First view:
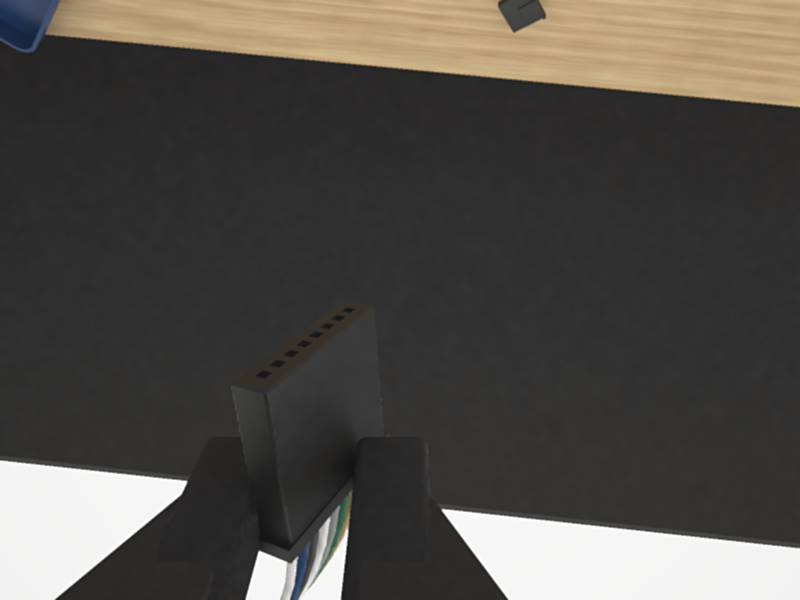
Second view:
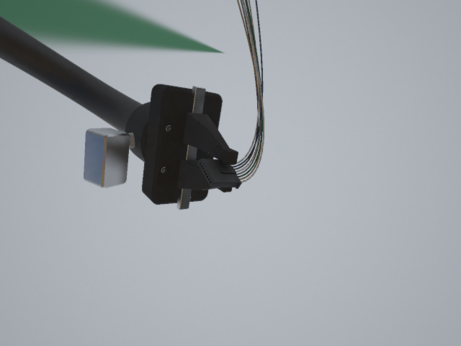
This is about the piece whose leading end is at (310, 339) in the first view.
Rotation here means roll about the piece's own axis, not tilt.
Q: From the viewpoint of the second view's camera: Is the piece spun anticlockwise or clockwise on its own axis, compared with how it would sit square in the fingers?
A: Clockwise

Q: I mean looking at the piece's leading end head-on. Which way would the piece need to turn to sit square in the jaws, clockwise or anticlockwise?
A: Anticlockwise

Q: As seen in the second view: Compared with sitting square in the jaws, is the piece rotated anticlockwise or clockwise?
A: Clockwise
